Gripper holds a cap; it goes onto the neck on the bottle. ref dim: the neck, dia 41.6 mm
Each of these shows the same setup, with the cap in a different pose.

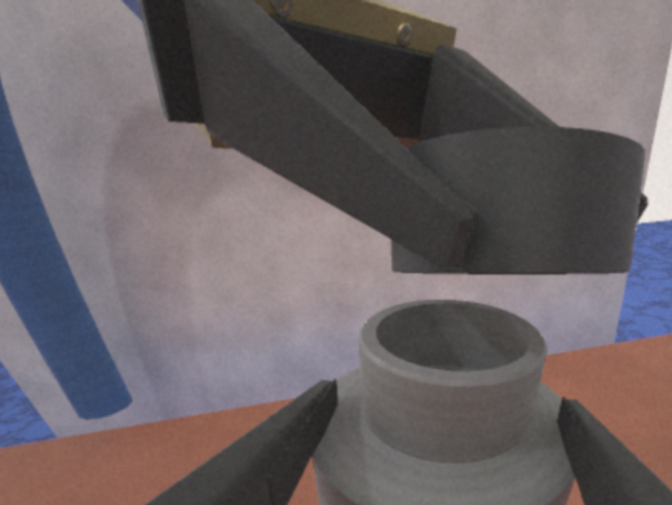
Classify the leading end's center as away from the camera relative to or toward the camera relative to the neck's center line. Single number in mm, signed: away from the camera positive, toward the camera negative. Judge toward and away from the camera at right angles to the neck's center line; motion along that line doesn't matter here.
2.3
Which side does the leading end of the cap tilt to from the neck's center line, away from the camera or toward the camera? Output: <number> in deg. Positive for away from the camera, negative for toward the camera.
-15
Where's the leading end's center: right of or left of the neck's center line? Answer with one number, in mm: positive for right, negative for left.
9.8
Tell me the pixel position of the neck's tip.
(453, 331)
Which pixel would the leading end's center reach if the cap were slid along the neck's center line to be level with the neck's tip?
(497, 331)

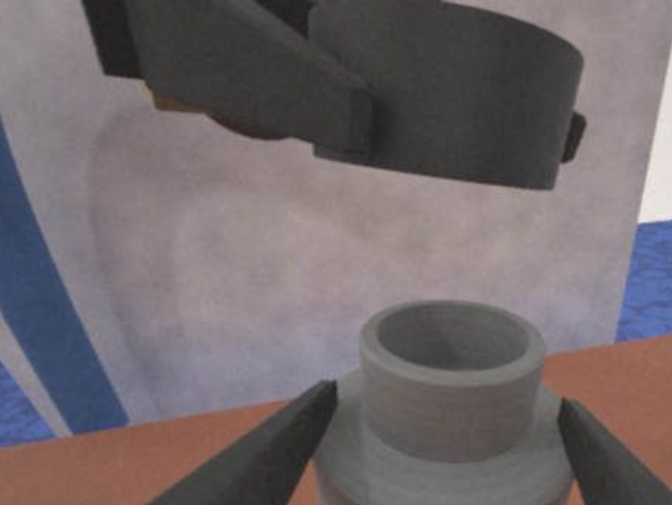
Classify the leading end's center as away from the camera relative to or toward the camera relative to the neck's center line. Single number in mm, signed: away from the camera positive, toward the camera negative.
8.9
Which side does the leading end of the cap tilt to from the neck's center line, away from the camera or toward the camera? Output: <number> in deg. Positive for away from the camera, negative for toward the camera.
-2
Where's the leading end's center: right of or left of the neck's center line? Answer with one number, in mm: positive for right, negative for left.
-5.5
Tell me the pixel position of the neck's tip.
(453, 331)
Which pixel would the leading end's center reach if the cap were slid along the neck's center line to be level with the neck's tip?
(430, 314)

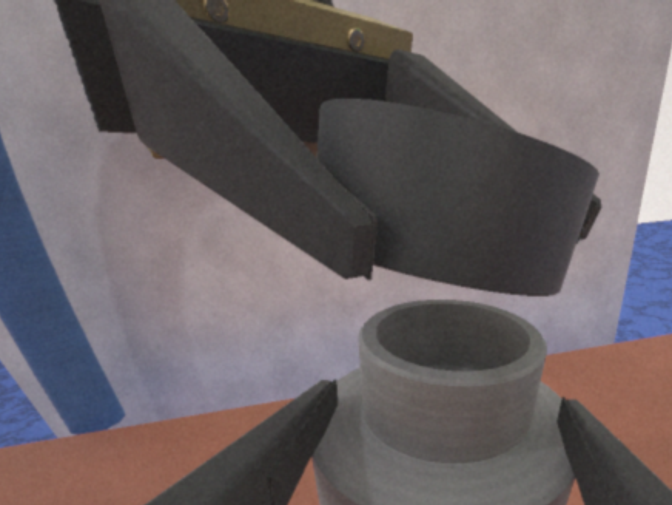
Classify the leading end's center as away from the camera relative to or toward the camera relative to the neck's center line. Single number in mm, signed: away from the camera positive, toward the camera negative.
-3.3
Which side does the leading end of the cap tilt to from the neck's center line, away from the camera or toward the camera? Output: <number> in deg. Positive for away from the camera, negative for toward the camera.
-8
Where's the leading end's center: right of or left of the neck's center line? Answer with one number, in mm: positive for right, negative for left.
-3.8
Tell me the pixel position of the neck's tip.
(453, 331)
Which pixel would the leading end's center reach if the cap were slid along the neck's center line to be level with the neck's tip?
(435, 337)

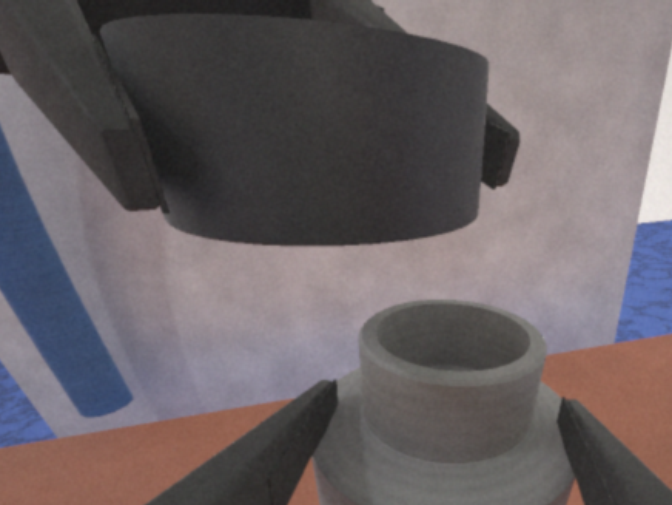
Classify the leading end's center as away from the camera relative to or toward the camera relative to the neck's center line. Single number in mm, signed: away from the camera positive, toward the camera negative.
-7.8
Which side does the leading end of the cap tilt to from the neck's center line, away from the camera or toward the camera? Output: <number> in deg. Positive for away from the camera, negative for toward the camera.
1
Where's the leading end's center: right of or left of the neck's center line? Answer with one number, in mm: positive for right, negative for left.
-22.2
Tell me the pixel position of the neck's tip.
(453, 331)
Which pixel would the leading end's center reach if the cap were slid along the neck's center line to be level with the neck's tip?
(347, 346)

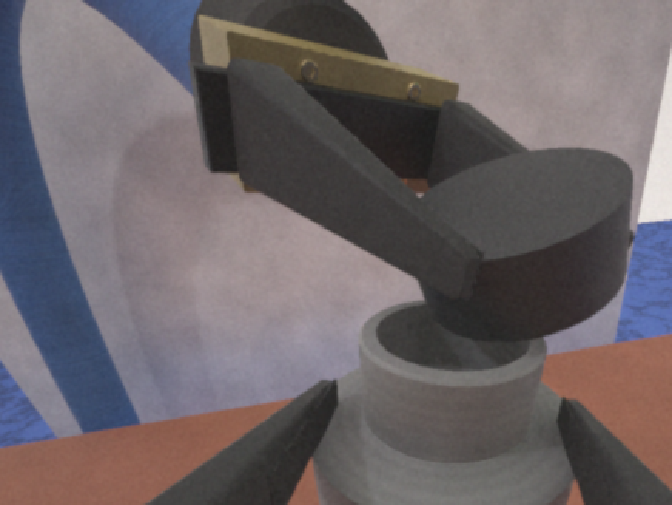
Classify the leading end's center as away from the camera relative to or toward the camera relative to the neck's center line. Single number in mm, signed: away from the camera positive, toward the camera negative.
15.2
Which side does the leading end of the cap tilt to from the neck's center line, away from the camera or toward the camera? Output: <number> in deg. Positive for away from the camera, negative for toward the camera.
18
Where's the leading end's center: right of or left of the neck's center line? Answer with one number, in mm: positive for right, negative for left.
13.5
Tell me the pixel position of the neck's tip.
(453, 331)
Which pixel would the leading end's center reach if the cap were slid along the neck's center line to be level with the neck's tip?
(513, 312)
